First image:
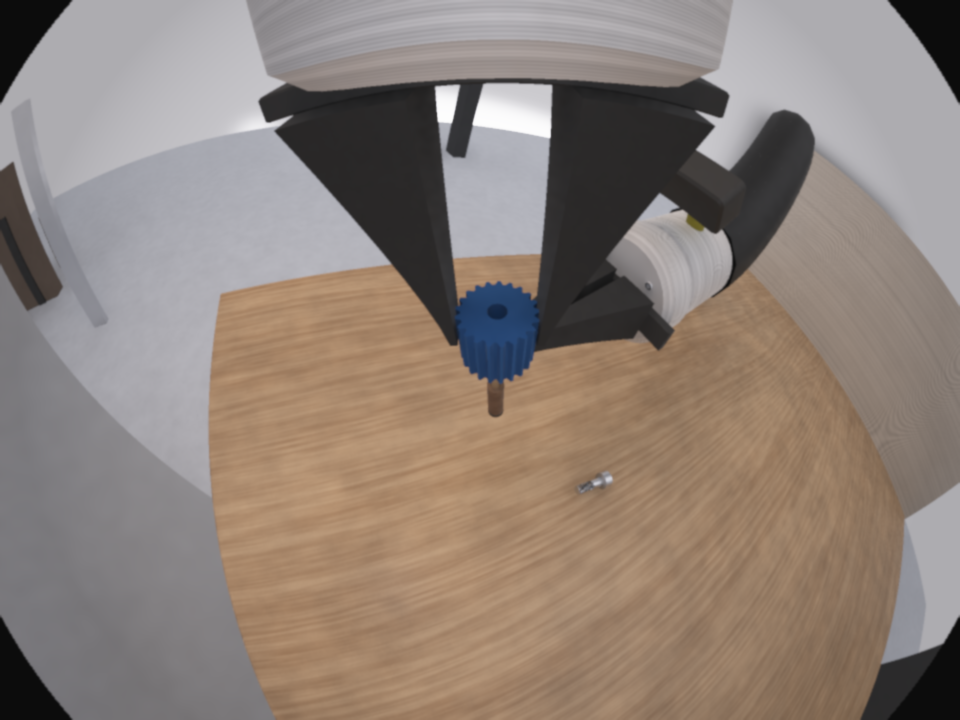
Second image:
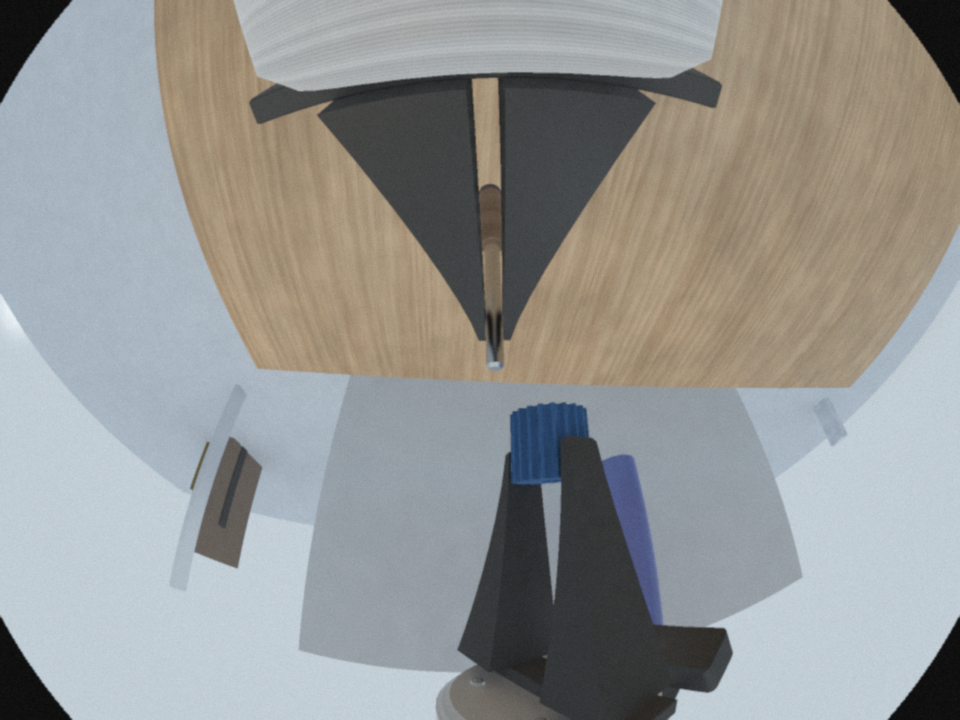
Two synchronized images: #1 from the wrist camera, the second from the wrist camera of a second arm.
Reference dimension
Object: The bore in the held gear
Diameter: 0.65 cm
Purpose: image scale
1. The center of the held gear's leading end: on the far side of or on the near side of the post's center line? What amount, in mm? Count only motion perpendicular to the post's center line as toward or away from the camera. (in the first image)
21.0 mm to the near side
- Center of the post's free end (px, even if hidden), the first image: (495, 327)
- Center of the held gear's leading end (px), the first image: (497, 351)
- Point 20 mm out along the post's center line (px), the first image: (494, 296)
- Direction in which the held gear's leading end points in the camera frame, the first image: [0.04, 0.52, 0.85]
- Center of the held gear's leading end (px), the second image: (548, 413)
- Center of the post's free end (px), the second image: (495, 368)
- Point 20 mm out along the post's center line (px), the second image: (496, 428)
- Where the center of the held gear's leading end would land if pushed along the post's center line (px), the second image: (545, 379)
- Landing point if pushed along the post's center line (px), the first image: (497, 368)
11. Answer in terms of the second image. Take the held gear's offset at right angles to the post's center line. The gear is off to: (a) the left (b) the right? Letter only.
b
